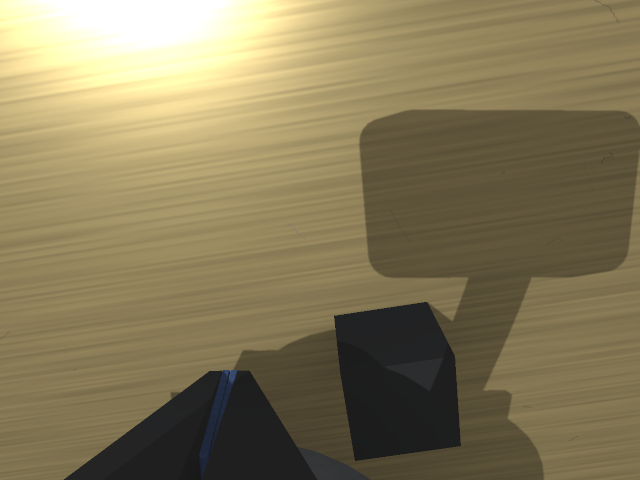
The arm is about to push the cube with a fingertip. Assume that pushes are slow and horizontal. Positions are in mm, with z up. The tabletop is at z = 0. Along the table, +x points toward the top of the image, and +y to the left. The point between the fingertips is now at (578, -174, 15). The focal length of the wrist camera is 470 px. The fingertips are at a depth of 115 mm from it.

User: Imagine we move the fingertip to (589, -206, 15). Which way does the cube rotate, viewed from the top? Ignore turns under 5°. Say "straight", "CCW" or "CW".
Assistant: CW

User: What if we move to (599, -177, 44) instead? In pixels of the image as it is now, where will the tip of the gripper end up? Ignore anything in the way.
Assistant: (214, 390)

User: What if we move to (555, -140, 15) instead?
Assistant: (105, 462)

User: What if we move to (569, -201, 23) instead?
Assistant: (342, 437)

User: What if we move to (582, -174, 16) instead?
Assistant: (230, 374)

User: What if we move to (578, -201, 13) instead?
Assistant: (338, 377)
